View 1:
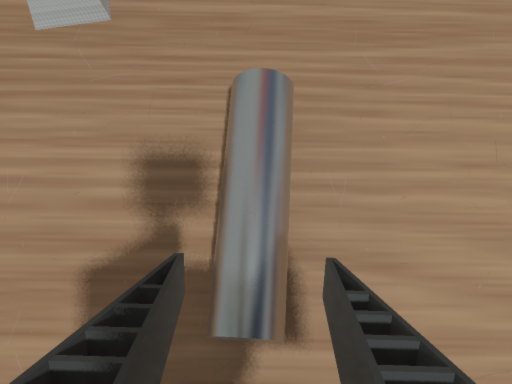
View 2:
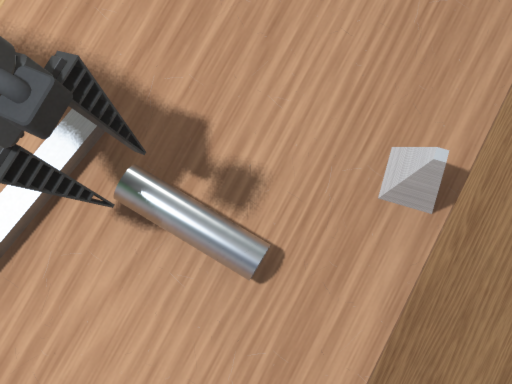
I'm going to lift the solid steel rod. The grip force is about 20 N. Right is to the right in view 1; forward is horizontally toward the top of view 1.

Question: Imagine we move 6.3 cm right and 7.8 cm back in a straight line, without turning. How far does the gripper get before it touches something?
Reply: All the way
